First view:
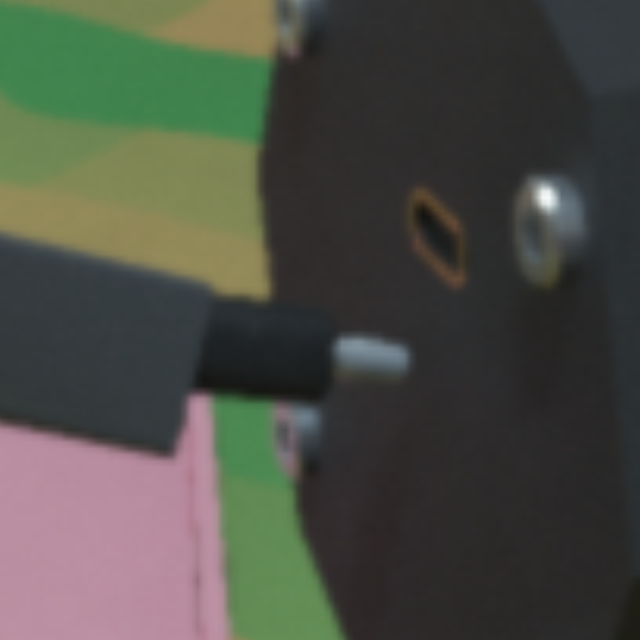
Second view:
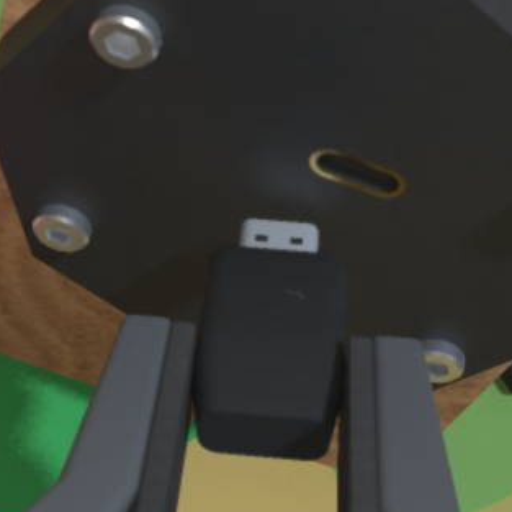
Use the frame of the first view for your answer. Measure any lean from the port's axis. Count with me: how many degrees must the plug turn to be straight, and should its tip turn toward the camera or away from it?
9 degrees, toward the camera.
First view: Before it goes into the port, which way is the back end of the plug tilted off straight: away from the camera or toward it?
The back end is tilted 9° toward the camera.
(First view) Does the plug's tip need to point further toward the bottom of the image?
No
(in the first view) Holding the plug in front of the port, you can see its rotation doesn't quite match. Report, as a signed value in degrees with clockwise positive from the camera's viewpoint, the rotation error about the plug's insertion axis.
-17 degrees
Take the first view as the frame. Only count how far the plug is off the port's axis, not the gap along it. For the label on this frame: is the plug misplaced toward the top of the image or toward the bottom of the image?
Bottom
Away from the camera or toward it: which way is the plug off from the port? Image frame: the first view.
away
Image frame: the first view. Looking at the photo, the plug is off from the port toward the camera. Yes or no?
No
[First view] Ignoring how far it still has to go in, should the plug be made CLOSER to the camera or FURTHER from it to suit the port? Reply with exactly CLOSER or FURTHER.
CLOSER
